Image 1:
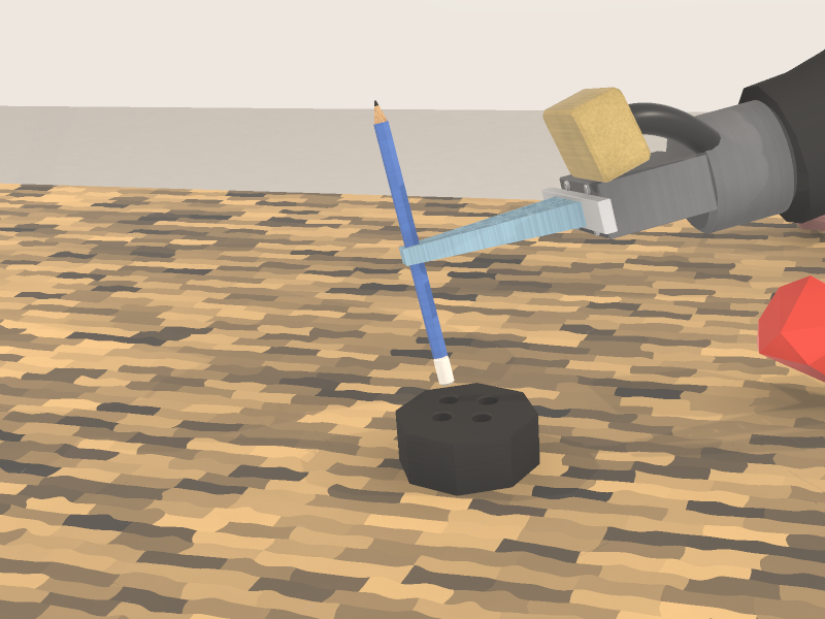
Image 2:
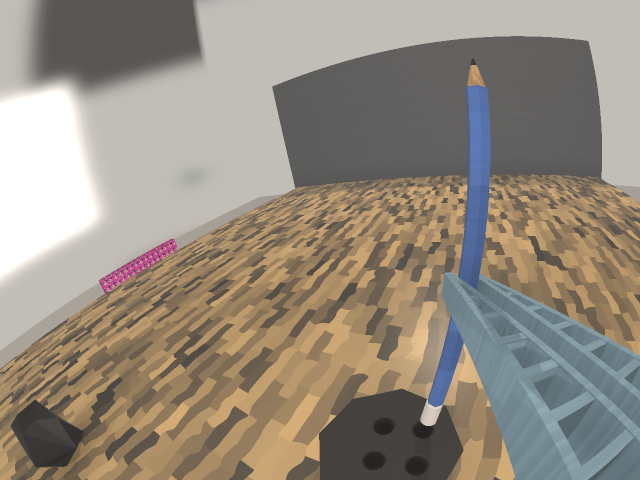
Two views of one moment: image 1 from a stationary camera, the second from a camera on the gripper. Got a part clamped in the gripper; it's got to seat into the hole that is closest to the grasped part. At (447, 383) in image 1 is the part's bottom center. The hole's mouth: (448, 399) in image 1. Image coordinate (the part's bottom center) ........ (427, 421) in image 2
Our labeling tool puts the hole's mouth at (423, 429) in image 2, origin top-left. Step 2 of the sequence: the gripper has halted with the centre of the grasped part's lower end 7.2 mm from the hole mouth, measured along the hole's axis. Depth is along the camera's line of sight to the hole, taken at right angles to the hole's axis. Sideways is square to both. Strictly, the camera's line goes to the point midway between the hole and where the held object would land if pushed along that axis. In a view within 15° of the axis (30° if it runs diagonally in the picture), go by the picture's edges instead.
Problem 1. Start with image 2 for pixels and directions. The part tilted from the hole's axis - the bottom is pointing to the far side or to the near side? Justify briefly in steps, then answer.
Bottom at (427, 421)
50 mm back along its center line: (457, 326)
If it were straight, that would be at (438, 346)
The difference has a component of 23.0 px to the far side
At about 2.15 px/mm, that's 23.0 / 2.15 = 10.7 mm
Its upper end leans asin(10.7 / 50) = 12° that way, so its bottom points to the near side
Answer: near side
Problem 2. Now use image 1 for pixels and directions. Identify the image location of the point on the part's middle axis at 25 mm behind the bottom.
(434, 333)
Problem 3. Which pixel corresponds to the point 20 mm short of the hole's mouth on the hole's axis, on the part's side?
(446, 360)
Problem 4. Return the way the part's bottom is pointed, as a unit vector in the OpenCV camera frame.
[0.24, 0.95, 0.17]
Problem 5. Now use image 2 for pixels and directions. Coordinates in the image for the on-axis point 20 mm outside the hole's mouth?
(426, 408)
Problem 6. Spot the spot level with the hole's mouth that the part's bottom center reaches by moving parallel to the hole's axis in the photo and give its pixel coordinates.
(426, 428)
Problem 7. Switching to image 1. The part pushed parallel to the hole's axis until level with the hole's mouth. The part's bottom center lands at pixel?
(448, 397)
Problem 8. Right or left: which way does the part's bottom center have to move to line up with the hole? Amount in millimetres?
0.3 mm right
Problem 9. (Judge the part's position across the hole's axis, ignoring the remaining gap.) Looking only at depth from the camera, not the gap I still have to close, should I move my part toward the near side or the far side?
Toward the near side.
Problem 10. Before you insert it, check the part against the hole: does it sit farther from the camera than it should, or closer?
Farther
